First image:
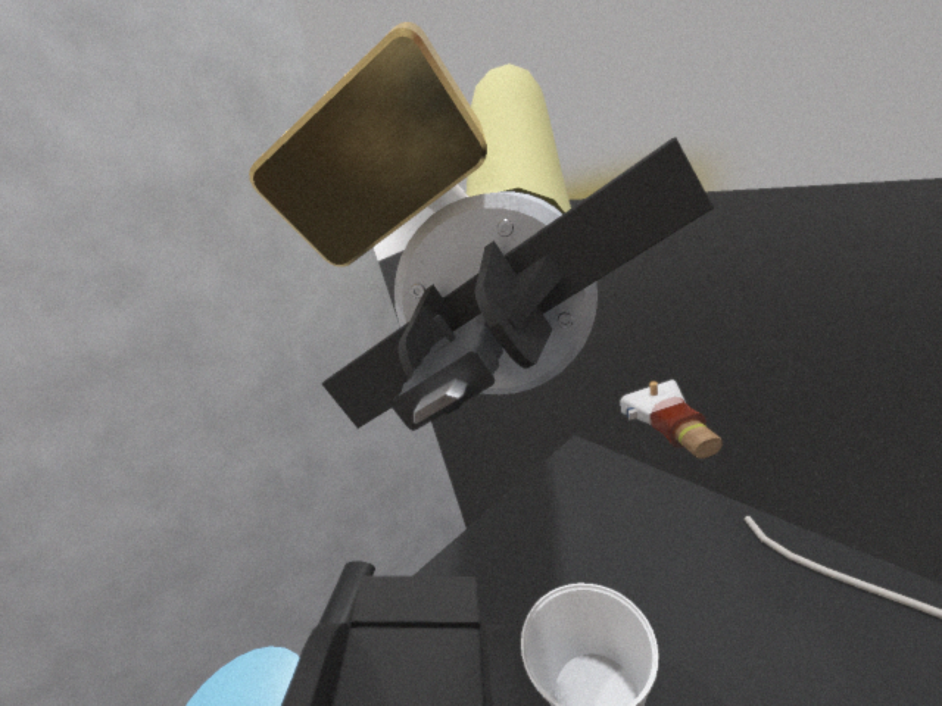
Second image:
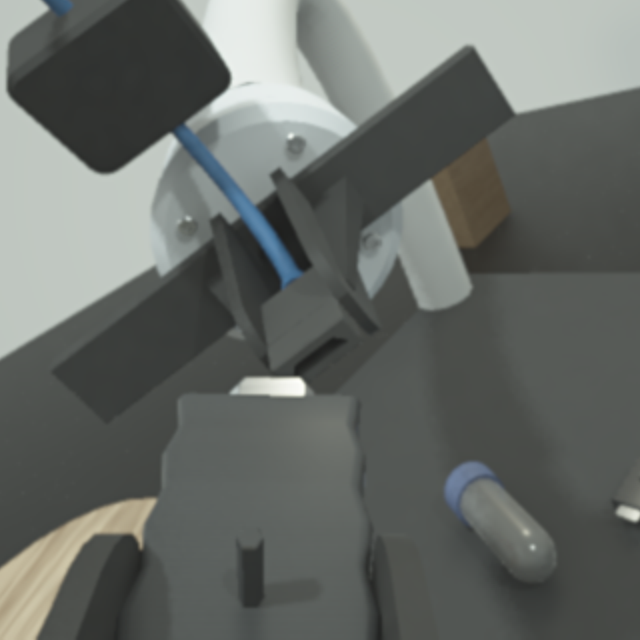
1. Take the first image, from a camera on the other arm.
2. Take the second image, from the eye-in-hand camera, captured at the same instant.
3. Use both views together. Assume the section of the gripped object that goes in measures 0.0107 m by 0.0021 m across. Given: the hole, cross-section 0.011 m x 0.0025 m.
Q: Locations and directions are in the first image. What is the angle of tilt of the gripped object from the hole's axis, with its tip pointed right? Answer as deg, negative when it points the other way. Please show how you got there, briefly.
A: Tip at (433, 407)
30 mm back along its center line: (464, 349)
If it were straight, that would be at (438, 347)
The difference has a component of 25.1 px right
At about 4.41 px/mm, that's 25.1 / 4.41 = 5.7 mm
Its rear end leans asin(5.7 / 30) = 11° that way, so its tip points left
=> -11

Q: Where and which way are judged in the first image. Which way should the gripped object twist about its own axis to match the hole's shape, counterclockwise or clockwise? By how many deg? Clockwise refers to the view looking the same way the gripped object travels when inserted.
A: 37 degrees counterclockwise

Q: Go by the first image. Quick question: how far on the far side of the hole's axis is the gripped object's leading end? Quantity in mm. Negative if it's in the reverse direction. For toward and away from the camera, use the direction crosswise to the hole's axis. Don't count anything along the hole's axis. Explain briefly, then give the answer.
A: The first image: tip at (433, 407), hole at (420, 591)
The second image: tip at (272, 384), hole at (317, 356)
Let g be the gap along the axis, d the offset away from the first image's camera, and s the offset to the right in the first image
s ≈ -0.3 mm
In the first image it looks 27.8 mm out along the axis: 0.75 g - 0.67 d = 27.8
In the second image it looks 1.5 mm out along the axis: 0.53 g + 0.77 d + 0.37 s = 1.5
Solving: g = 24.1 mm, d = -14.5 mm
=> -14.5
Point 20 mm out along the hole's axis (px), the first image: (428, 494)
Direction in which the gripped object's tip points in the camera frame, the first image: [-0.18, 0.37, -0.91]
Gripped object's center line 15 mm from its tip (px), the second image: (263, 490)
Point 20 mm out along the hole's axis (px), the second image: (341, 435)
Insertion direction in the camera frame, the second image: [-0.16, -0.26, 0.95]
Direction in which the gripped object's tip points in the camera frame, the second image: [-0.01, -0.38, 0.93]
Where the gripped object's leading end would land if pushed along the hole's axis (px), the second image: (258, 296)
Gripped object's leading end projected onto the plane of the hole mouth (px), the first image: (425, 500)
